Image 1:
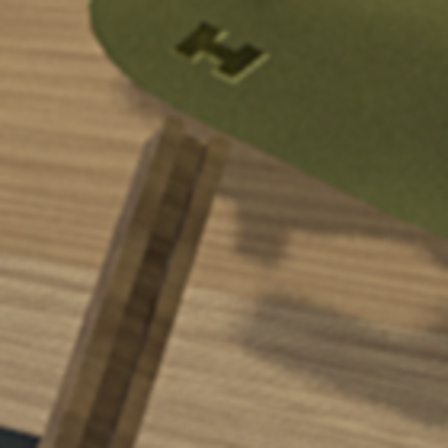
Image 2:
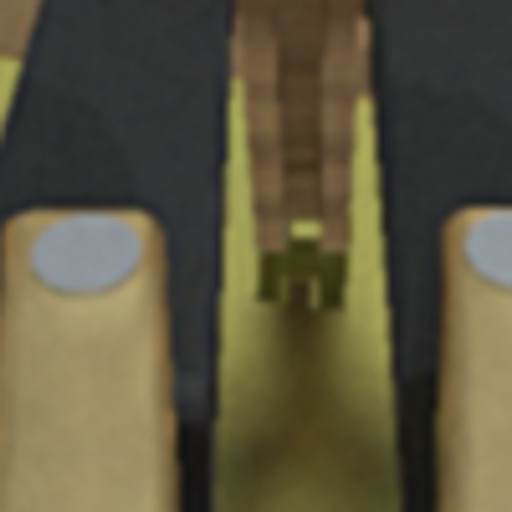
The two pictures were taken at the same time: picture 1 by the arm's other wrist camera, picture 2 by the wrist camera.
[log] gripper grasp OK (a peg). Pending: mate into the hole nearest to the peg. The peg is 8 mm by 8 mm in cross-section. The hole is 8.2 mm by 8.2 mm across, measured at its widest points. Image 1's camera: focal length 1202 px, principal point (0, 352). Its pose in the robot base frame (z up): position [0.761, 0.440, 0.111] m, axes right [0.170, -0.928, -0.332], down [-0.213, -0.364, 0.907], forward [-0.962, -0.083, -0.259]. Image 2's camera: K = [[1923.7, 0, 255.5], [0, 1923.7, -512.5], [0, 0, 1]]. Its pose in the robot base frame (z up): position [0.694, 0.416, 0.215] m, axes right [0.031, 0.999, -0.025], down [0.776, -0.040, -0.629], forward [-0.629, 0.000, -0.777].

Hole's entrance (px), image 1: (218, 53)
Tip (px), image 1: (188, 140)
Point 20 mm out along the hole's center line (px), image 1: (167, 204)
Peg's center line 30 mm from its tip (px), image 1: (108, 379)
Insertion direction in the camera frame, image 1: [0.33, -0.91, 0.26]
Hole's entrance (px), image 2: (303, 256)
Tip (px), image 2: (301, 204)
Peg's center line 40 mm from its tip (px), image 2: (299, 26)
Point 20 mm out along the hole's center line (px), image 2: (301, 179)
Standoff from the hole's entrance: 11 mm
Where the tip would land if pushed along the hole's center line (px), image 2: (302, 247)
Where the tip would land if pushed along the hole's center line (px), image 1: (216, 56)
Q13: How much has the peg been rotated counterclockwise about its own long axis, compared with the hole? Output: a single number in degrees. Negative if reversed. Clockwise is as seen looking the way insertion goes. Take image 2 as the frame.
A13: 6
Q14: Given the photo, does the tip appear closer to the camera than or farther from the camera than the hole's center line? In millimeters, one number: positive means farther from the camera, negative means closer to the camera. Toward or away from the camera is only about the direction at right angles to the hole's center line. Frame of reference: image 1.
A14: 1
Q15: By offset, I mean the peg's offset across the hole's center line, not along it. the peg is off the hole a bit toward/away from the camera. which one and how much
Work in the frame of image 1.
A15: away, 1 mm
